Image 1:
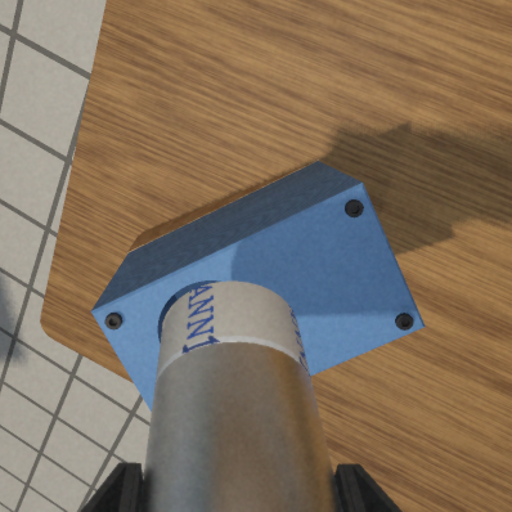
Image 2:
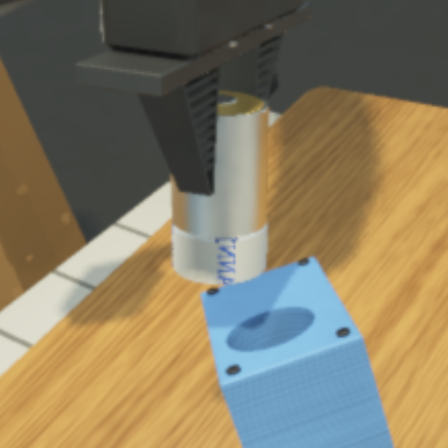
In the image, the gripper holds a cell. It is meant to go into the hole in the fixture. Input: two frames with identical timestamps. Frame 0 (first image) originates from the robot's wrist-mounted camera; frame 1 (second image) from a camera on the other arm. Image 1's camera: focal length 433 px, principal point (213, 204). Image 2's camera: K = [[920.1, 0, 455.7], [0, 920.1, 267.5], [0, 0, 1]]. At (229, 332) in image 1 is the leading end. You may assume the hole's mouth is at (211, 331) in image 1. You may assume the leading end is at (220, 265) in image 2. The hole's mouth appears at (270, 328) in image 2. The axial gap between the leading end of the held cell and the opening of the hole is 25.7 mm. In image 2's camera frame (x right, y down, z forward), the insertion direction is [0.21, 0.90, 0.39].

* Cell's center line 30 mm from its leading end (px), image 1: (236, 455)
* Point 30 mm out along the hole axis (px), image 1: (209, 392)
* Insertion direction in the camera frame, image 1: [0.01, -0.21, 0.98]
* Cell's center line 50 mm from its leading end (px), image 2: (219, 133)
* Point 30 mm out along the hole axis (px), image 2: (246, 254)
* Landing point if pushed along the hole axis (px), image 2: (241, 326)
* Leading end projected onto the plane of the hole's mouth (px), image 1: (227, 290)

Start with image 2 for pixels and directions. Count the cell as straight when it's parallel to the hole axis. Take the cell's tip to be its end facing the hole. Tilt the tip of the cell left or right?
Right

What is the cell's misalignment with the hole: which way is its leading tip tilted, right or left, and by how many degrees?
Left, 16 degrees

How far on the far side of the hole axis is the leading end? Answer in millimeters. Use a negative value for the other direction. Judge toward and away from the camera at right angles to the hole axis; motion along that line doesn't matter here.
+10.4

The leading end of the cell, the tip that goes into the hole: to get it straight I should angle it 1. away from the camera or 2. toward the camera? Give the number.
2

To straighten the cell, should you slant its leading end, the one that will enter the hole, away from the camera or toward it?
toward

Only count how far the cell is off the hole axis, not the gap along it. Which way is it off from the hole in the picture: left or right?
Left

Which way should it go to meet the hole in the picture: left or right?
Right
